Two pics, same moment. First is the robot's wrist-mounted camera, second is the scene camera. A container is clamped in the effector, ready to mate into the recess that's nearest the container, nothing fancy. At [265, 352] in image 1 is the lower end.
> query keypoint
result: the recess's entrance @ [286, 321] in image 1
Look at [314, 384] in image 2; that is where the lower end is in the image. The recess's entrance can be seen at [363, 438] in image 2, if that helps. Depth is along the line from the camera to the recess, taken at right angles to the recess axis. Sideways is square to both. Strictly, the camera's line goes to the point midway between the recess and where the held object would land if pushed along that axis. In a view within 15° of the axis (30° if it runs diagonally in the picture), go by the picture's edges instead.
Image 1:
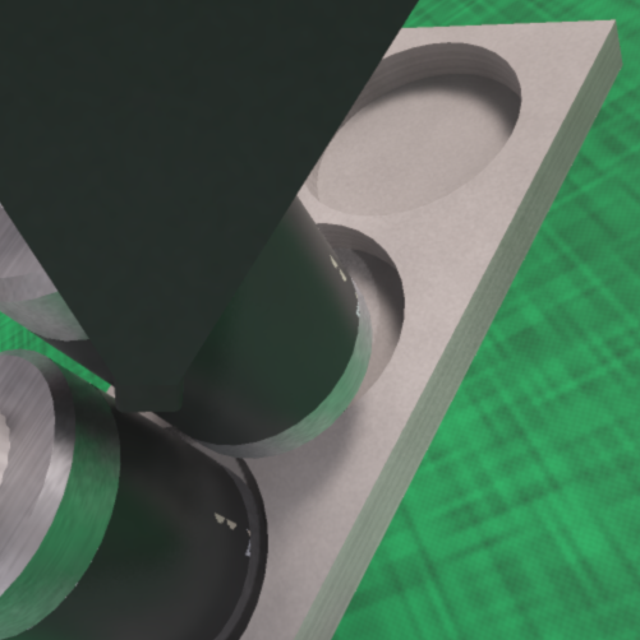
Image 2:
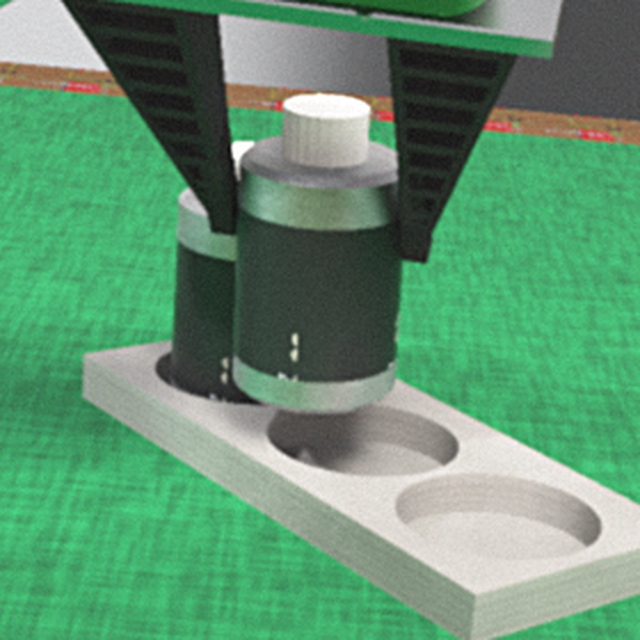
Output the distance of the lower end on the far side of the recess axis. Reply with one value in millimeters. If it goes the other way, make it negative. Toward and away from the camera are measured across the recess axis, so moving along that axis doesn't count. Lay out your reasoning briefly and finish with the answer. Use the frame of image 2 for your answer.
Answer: Image 2: lower end at [314, 384], recess at [363, 438]
Image 1: lower end at [265, 352], recess at [286, 321]
Let g be the gap along the axis, d the offset away from image 2's camera, and s the offset to the right in image 2
s ≈ -13.8 mm
In image 2 it looks 12.6 mm out along the axis: 0.93 g + 0.37 d + 0.01 s = 12.6
In image 1 it looks -6.9 mm across the axis (right is positive): -0.95 d + 0.31 s = -6.9
Solving: g = 12.6 mm, d = 2.8 mm
=> 2.8

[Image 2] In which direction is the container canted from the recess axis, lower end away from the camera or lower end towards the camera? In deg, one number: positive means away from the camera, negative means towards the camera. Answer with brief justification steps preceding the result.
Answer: Lower end at [314, 384]
50 mm back along its center line: [322, 196]
If it were straight, that would be at [329, 194]
The difference has a component of 2.3 px towards the camera
At about 1.05 px/mm, that's 2.3 / 1.05 = 2.2 mm
Its top leans asin(2.2 / 50) = 3° that way, so its lower end points away from the camera
=> 3

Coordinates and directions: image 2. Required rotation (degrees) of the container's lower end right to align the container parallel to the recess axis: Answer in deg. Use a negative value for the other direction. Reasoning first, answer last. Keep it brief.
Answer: Lower end at [314, 384]
50 mm back along its center line: [322, 196]
If it were straight, that would be at [329, 194]
The difference has a component of 6.3 px left
At about 4.09 px/mm, that's 6.3 / 4.09 = 1.5 mm
Its top leans asin(1.5 / 50) = 2° that way, so its lower end points right
=> -2
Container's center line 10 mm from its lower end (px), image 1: [241, 328]
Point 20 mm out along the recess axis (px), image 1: [240, 273]
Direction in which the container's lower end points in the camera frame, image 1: [0.52, 0.51, 0.69]
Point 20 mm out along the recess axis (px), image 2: [370, 365]
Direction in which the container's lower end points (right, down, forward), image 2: [-0.07, 0.90, 0.44]
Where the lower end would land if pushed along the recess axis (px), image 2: [310, 429]
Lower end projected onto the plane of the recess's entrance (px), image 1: [295, 379]

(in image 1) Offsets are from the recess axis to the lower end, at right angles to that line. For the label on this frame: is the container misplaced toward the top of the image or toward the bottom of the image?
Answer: Bottom

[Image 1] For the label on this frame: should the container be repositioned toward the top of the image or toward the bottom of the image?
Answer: Top
